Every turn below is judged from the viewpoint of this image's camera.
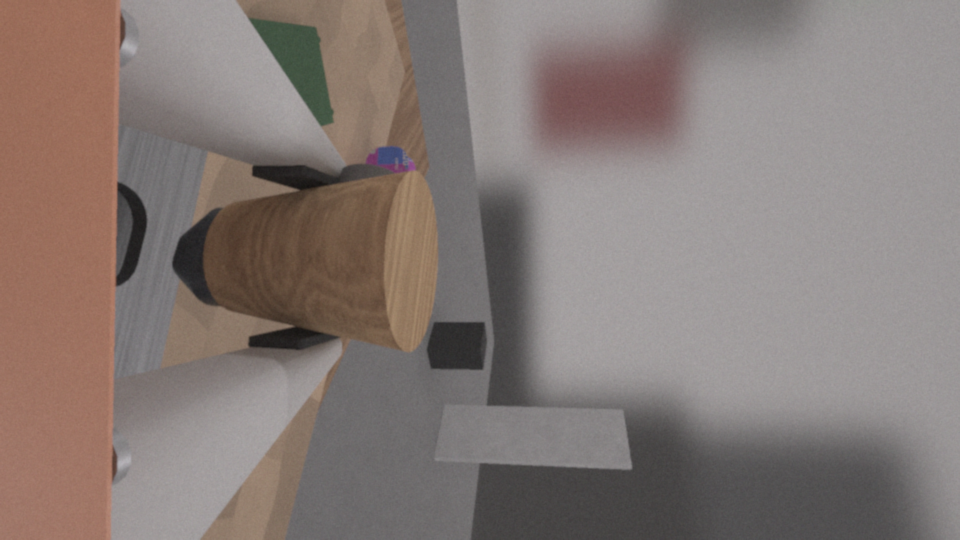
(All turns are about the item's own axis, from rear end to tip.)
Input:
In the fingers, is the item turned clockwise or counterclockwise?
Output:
clockwise

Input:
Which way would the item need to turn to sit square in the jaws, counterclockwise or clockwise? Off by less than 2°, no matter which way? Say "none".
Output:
counterclockwise
